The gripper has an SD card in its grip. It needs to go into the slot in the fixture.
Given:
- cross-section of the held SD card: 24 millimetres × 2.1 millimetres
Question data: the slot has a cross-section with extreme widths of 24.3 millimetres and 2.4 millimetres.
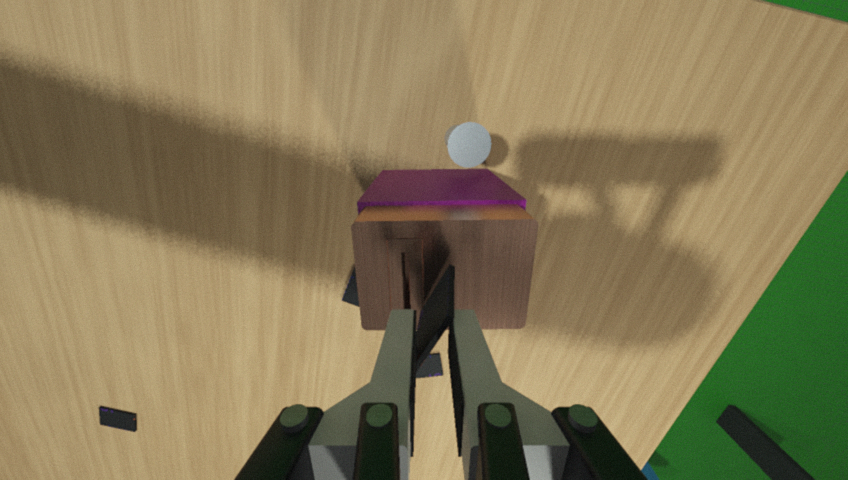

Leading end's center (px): [436, 289]
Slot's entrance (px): [406, 282]
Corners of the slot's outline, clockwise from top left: [401, 253], [408, 253], [410, 309], [404, 309]
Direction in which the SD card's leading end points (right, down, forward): [0.10, -0.36, 0.93]
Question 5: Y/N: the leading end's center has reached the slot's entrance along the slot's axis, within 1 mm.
Yes
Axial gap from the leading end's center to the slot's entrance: 0.7 mm
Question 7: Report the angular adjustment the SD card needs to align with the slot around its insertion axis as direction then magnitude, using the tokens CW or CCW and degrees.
CCW 28
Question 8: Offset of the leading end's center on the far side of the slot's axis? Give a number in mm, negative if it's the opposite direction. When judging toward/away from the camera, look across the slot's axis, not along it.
2.5
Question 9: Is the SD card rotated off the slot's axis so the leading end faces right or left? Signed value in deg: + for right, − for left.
6
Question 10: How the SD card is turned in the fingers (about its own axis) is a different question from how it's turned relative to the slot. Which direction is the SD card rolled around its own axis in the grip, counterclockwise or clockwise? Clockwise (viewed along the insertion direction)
Clockwise
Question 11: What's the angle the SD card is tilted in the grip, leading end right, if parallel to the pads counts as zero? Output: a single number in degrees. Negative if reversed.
6
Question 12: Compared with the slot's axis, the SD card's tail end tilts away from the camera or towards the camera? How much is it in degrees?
0°
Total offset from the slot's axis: 12.0 mm
